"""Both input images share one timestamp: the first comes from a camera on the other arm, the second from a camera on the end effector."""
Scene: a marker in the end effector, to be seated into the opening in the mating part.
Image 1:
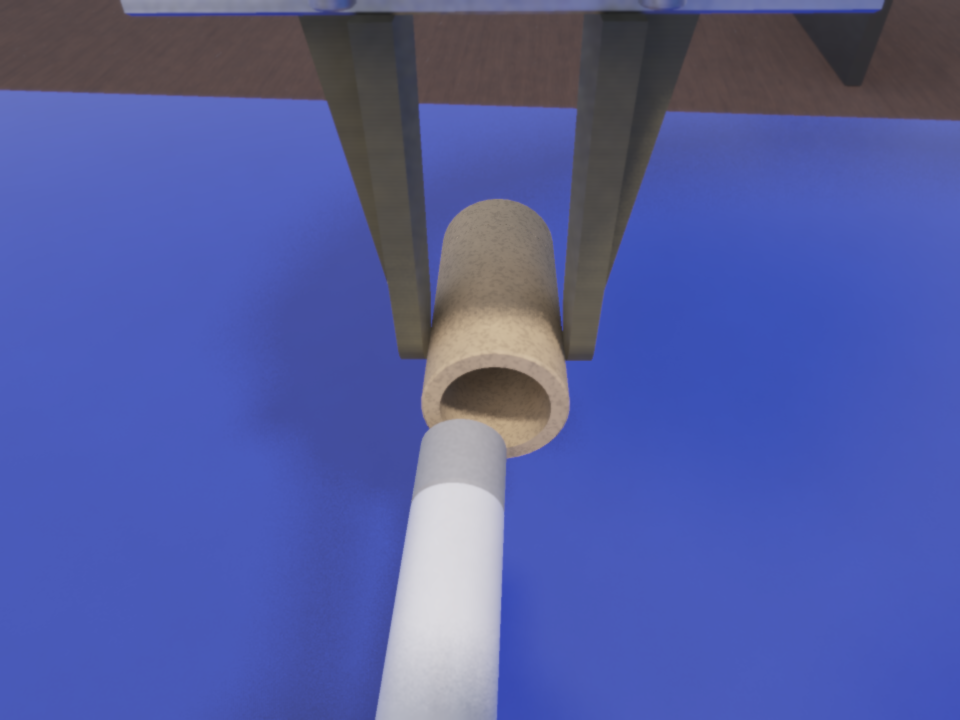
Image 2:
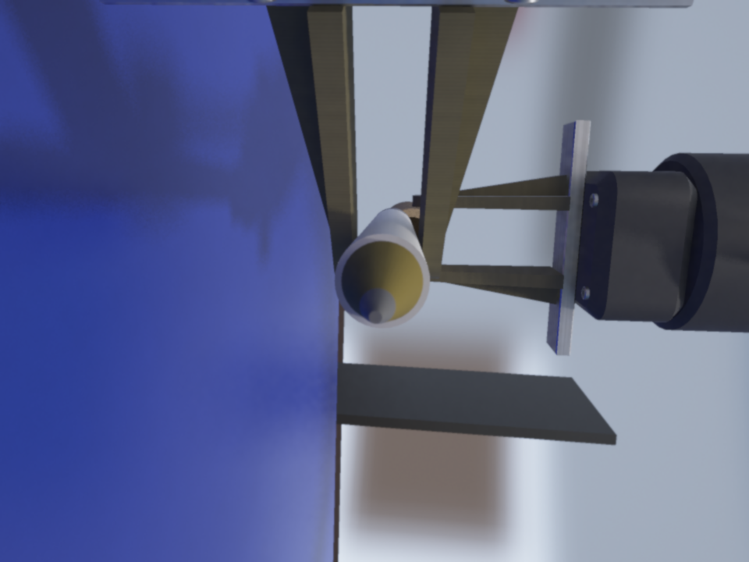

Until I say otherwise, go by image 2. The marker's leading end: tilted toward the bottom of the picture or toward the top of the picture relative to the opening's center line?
Down

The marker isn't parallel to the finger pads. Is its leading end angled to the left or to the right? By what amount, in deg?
Right, 0.7 deg

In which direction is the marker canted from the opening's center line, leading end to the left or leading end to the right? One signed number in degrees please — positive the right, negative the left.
0.4

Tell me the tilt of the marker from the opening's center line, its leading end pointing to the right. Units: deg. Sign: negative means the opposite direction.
0.4

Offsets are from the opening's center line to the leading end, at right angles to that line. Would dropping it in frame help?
Yes
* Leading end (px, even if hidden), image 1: (464, 445)
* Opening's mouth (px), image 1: (495, 409)
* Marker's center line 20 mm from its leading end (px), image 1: (454, 541)
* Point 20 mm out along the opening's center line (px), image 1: (493, 502)
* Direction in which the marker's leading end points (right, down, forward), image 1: [0.06, -0.64, 0.77]
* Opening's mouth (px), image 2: (410, 241)
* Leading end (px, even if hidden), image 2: (392, 227)
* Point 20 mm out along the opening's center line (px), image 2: (412, 248)
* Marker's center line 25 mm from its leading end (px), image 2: (391, 232)
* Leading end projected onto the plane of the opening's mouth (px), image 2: (392, 227)
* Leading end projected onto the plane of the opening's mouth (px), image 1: (464, 439)

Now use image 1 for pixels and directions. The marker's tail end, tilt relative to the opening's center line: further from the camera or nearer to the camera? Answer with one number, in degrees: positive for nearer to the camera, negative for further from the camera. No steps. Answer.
-0.5

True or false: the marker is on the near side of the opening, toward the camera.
False

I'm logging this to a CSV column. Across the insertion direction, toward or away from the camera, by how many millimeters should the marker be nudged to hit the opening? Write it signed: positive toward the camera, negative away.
7
